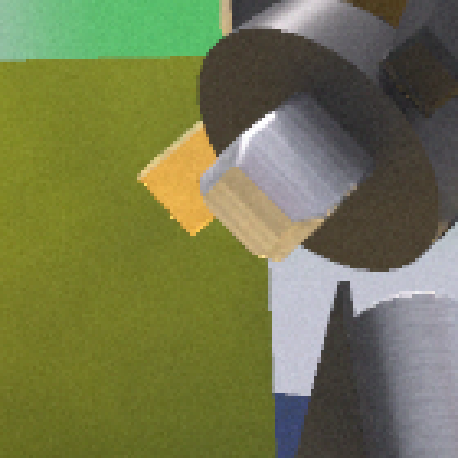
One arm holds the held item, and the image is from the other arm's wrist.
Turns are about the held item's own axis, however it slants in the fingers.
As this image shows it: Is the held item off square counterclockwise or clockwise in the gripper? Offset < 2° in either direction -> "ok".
counterclockwise

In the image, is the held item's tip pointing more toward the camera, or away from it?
toward

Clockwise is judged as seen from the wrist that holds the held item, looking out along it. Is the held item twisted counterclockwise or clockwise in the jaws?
clockwise
